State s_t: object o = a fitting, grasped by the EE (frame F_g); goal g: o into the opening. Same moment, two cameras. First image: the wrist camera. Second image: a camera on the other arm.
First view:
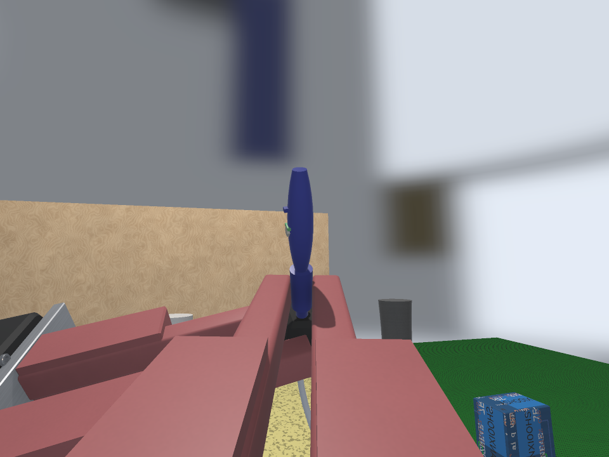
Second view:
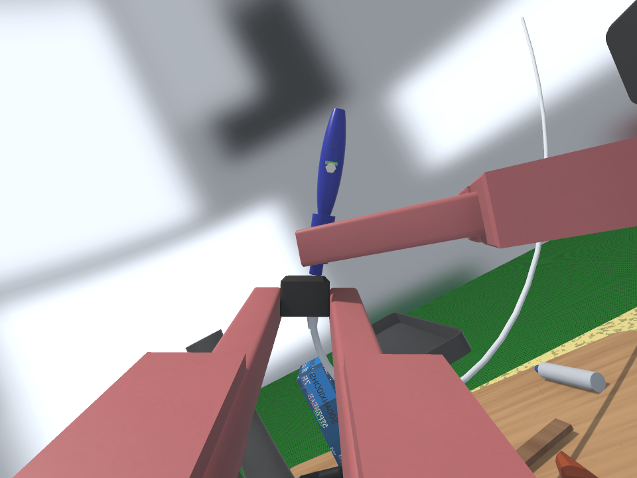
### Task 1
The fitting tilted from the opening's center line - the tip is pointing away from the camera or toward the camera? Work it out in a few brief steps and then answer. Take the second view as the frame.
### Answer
If it were straight, the fitting would be seen about 89° from end-on
It's seen about 79° from end-on
Its tail end leans 89 - 79 = 10° toward the camera, so its tip points away from the camera
So: Away
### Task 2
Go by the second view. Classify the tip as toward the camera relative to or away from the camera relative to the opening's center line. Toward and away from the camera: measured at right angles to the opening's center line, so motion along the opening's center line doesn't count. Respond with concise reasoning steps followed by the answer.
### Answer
The second view: tip at (315, 274), opening at (313, 275)
The first view: tip at (301, 314), opening at (304, 314)
Let g be the gap along the axis, d the offset away from the second view's camera, and s the offset to the right in the second view
s ≈ 1.0 mm
In the second view it looks 0.7 mm out along the axis: 1.0 g + 0.02 d = 0.7
In the first view it looks -1.0 mm across the axis (right is positive): 0.93 d + 0.36 s = -1.0
Solving: g = 0.7 mm, d = -1.5 mm
So: Toward
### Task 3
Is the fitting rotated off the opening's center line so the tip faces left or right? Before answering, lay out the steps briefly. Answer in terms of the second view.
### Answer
Tip at (315, 274)
50 mm back along its center line: (332, 155)
If it were straight, that would be at (316, 159)
The difference has a component of 15.3 px right
At about 2.35 px/mm, that's 15.3 / 2.35 = 6.5 mm
Its tail end leans asin(6.5 / 50) = 7° that way, so its tip points left
So: Left
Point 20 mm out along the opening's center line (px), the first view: (310, 275)
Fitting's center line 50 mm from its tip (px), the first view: (300, 215)
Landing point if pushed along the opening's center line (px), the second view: (315, 276)
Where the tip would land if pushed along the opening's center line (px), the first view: (301, 315)
